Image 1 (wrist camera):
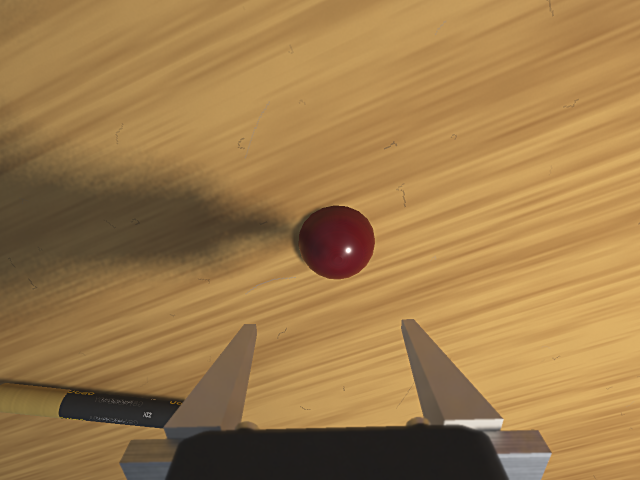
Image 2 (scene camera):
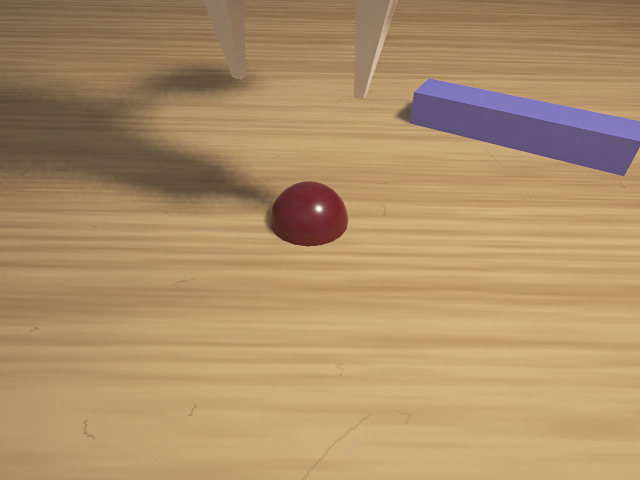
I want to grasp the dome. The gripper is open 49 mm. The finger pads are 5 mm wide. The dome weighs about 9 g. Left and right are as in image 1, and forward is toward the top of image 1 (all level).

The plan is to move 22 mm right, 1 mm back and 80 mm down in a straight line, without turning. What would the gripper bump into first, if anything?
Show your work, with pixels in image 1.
Path of the gripper's tip: (328, 325) to (365, 230)
Height above the table: 66 mm to -14 mm
After 56 mm, a finger hits the dome at (305, 254).
Answer: The dome
